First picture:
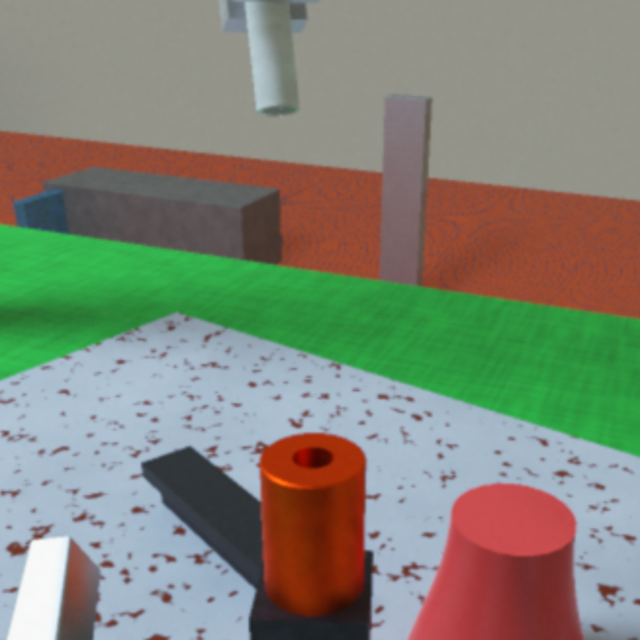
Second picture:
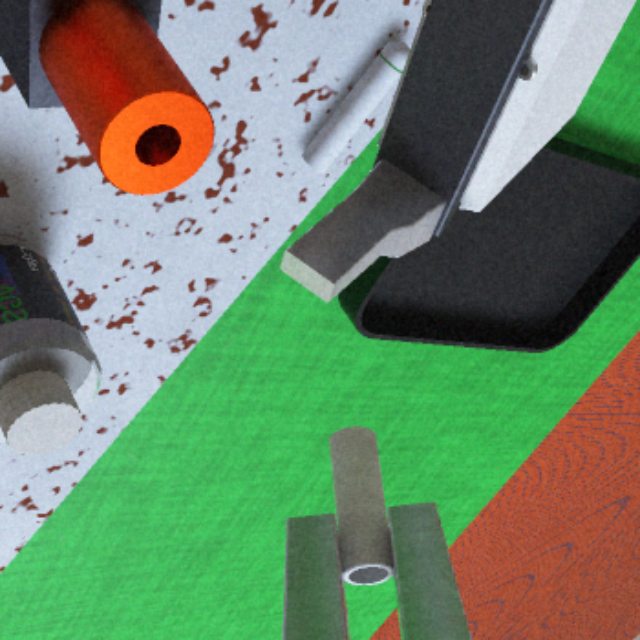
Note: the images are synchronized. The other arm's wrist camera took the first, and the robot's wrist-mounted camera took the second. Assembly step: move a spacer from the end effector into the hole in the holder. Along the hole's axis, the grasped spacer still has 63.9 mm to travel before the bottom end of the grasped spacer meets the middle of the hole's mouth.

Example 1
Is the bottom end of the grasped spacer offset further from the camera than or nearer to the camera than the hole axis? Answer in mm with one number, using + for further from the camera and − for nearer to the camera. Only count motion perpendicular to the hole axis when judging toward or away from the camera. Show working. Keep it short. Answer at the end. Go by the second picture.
The second picture: tip at [352, 439], hole at [158, 145]
The first picture: tip at [278, 110], hole at [313, 457]
Let g be the gap along the axis, d the offset away from the second picture's camera, and s the offset to the right in the second picture
s ≈ 0.8 mm
In the second picture it looks 46.2 mm out along the axis: 0.66 g + 0.75 d = 46.2
In the first picture it looks 53.1 mm out along the axis: 0.86 g - 0.23 d - 0.46 s = 53.1
Solving: g = 63.7 mm, d = 5.6 mm
So: 5.6
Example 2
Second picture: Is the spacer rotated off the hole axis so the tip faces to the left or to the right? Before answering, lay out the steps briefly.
Tip at [352, 439]
20 mm back along its center line: [368, 572]
If it were straight, that would be at [427, 554]
The difference has a component of 59.3 px to the left
At about 7.86 px/mm, that's 59.3 / 7.86 = 7.5 mm
Its back end leans asin(7.5 / 20) = 22° that way, so its tip points to the right
So: Right
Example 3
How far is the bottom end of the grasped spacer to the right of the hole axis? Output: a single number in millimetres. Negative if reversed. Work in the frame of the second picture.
0.8
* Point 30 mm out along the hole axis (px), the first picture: [311, 311]
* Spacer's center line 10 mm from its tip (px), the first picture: [271, 42]
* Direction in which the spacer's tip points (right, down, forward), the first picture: [0.09, 0.99, 0.11]
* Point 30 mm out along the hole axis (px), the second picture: [232, 261]
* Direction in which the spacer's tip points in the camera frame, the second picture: [-0.09, -0.83, 0.55]
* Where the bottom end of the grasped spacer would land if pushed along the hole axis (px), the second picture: [175, 164]
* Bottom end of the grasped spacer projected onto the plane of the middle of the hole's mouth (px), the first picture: [288, 466]
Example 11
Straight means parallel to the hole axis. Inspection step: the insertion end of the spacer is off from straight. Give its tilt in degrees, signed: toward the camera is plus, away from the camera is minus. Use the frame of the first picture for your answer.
22°
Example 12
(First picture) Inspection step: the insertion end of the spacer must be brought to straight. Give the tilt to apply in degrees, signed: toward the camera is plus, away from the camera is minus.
-22°
